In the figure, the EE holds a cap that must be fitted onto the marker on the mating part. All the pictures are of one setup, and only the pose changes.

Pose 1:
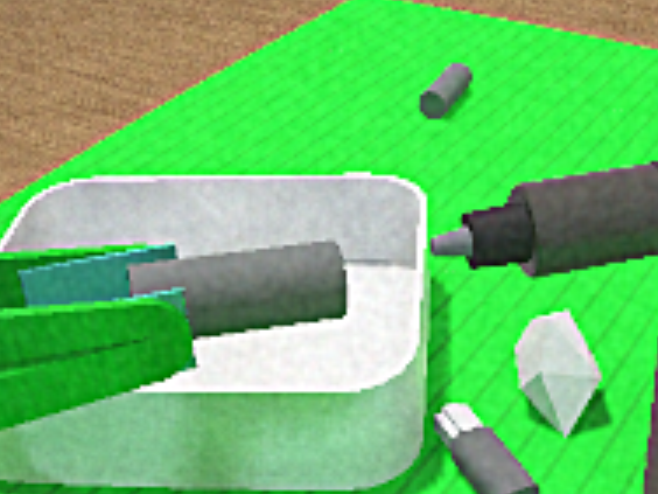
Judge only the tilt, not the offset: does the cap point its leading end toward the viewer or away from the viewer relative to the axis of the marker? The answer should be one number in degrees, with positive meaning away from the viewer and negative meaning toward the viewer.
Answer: 5

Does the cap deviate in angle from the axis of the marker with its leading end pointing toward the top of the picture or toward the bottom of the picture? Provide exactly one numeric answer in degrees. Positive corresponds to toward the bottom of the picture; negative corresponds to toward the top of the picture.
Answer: 3
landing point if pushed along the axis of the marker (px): (428, 263)
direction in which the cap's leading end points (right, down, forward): [0.89, -0.12, 0.44]

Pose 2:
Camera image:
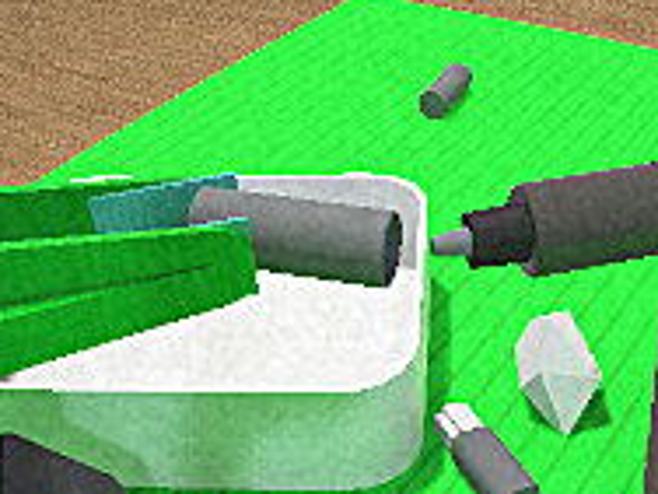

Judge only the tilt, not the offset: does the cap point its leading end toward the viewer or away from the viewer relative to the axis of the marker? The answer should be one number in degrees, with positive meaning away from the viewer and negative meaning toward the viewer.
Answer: -26

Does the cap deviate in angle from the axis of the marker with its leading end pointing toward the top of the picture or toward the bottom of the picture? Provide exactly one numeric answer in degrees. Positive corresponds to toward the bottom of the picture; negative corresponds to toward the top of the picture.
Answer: 17
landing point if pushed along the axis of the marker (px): (429, 243)
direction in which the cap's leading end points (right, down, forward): [0.99, 0.13, -0.06]

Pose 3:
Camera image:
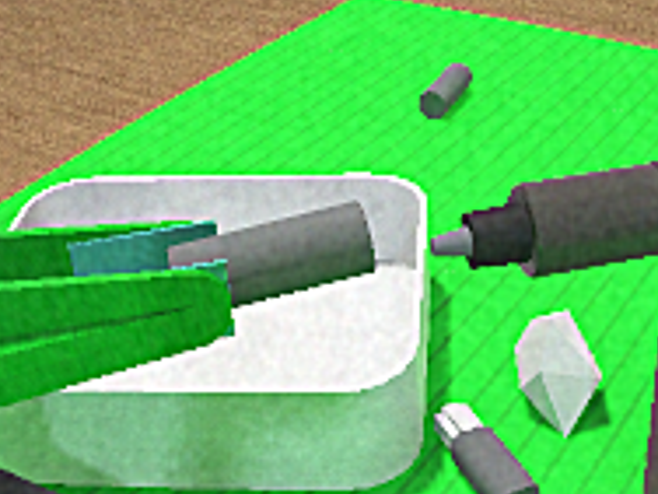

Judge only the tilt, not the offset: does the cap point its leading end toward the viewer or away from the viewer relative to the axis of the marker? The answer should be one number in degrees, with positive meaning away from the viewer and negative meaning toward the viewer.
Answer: -3

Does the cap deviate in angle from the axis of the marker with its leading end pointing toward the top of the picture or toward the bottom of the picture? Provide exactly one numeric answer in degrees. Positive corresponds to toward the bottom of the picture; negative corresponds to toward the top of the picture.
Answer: -4
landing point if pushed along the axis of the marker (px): (410, 228)
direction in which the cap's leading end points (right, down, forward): [0.92, -0.24, 0.31]
